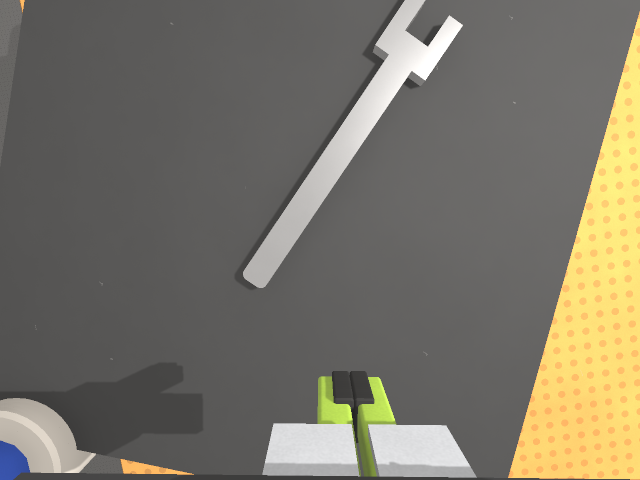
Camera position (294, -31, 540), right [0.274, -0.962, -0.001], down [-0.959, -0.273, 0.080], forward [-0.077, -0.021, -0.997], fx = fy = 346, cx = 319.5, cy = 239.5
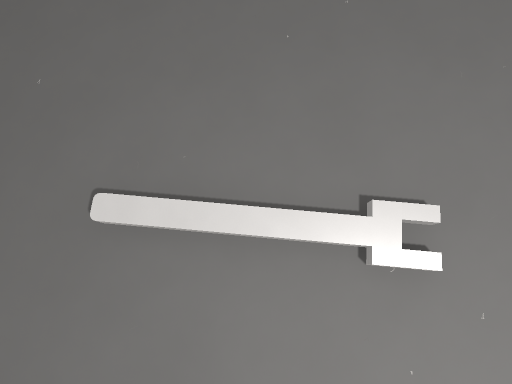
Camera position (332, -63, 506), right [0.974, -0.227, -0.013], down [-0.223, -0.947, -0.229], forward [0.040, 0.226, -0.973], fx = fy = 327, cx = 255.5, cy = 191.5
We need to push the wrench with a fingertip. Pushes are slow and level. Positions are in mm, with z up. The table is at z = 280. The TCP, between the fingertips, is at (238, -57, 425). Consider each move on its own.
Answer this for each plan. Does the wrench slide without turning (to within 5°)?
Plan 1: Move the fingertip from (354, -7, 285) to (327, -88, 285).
No
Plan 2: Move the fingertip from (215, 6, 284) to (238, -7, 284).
Yes
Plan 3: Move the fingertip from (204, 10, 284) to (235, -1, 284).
Yes
